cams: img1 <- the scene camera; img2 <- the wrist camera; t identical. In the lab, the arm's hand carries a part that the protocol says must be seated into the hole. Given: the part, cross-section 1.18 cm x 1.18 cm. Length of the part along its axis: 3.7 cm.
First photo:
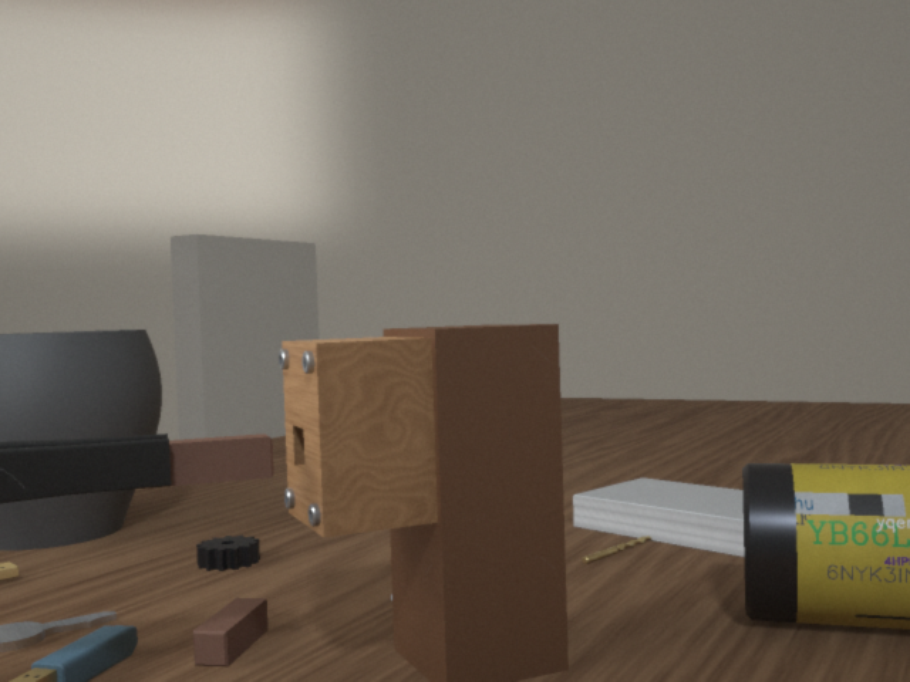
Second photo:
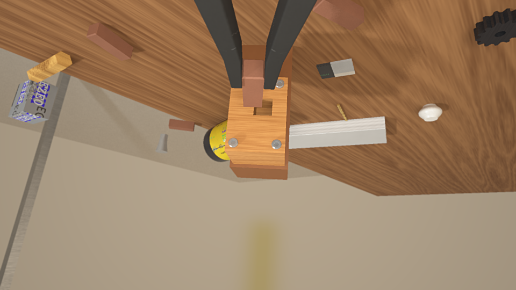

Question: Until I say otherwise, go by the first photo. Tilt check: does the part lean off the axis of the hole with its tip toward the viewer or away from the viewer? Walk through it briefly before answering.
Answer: If it were straight, the part would be seen about 77° from end-on
It's seen about 83° from end-on
Its tail end leans 83 - 77 = 6° away from the viewer, so its tip points toward the viewer
Answer: toward
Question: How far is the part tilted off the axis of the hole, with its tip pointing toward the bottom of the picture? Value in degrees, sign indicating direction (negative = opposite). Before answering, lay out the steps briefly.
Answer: Tip at (271, 455)
20 mm back along its center line: (200, 460)
If it were straight, that would be at (200, 461)
The difference has a component of 1.1 px toward the top of the picture
At about 3.53 px/mm, that's 1.1 / 3.53 = 0.3 mm
Its tail end leans asin(0.3 / 20) = 1° that way, so its tip points toward the bottom of the picture
Answer: +1
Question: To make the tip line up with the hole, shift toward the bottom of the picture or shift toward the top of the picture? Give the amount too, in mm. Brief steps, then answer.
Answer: Tip at (271, 455), hole at (298, 447)
Gap along the axis ≈ 9.9 mm
Pushed straight in, it lands at (304, 452)
Its miss has a component of 4.9 px toward the bottom of the picture
Scale that way ≈ 3.35 px/mm
Offset = 4.9 / 3.35 = 1.5 mm
Answer: up, 1.5 mm
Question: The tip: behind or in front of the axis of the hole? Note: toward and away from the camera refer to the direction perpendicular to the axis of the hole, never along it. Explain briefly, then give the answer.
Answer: The first photo: tip at (271, 455), hole at (298, 447)
The second photo: tip at (252, 99), hole at (263, 106)
Let g be the gap along the axis, d the offset away from the first photo's camera, and s the offset downward in the first photo
s ≈ 1.5 mm
In the first photo it looks 8.2 mm out along the axis: 0.97 g + 0.25 d = 8.2
In the second photo it looks -5.7 mm across the axis (right is positive): 1.0 d + 0.06 s = -5.7
Solving: g = 9.9 mm, d = -5.8 mm
Answer: in front
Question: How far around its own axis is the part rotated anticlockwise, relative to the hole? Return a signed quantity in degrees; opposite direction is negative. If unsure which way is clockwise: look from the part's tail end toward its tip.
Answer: +2
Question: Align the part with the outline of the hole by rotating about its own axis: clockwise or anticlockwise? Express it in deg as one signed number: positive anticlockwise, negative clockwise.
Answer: -2
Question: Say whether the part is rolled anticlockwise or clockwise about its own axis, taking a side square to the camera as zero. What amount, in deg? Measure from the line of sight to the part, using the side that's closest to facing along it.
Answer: clockwise, 6 deg
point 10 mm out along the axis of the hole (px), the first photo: (266, 450)
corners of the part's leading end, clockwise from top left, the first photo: (268, 436), (272, 439), (273, 474), (269, 470)
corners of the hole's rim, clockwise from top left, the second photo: (254, 98), (272, 98), (271, 115), (253, 115)
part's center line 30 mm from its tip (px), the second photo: (253, 75)
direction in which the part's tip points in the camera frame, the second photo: [-0.02, 0.29, 0.96]
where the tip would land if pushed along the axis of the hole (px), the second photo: (254, 105)
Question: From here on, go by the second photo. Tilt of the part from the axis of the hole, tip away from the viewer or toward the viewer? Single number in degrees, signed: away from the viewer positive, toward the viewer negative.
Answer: +2
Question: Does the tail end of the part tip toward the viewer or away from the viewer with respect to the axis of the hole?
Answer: toward
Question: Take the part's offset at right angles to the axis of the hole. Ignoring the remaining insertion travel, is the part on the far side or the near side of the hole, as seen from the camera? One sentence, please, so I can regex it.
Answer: It is on the far side.
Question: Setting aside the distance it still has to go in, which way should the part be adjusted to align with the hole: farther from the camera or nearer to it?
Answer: Nearer
